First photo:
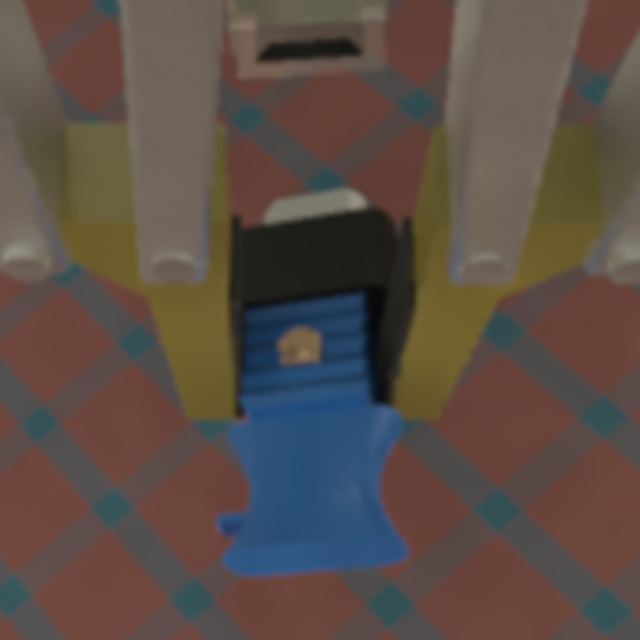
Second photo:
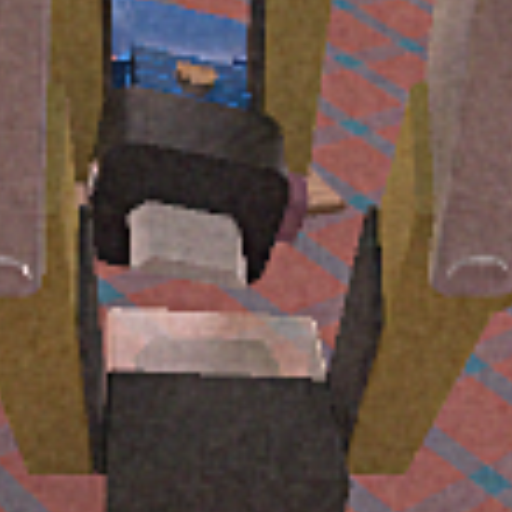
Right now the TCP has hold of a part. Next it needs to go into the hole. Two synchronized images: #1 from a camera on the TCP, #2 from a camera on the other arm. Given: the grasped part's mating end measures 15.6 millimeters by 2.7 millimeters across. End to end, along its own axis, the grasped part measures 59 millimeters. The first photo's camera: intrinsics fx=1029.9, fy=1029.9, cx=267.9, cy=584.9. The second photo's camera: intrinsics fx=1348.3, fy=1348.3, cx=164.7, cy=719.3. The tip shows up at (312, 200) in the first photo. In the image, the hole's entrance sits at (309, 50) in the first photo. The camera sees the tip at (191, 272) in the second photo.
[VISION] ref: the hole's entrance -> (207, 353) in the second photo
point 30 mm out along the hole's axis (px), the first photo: (310, 218)
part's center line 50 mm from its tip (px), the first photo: (314, 494)
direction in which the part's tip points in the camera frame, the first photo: [0.01, -0.92, 0.39]
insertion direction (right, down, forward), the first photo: [0.01, -0.96, 0.27]
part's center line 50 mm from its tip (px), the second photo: (176, 67)
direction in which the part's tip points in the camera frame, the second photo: [0.04, 0.81, -0.58]
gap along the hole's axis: 24.5 mm
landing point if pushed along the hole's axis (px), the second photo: (202, 378)
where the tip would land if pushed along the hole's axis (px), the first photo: (311, 66)
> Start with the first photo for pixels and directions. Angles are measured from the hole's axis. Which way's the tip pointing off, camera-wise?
Away from the camera.
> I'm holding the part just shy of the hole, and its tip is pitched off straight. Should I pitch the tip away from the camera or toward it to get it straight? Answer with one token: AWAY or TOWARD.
TOWARD
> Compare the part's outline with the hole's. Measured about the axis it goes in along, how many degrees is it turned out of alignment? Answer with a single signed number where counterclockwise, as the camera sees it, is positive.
+8.9 degrees
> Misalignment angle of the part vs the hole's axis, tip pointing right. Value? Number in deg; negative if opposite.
0.1
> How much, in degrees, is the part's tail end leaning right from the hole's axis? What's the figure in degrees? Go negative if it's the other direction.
-0.1
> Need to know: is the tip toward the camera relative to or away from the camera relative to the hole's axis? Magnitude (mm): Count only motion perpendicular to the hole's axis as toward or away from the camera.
away, 3.4 mm
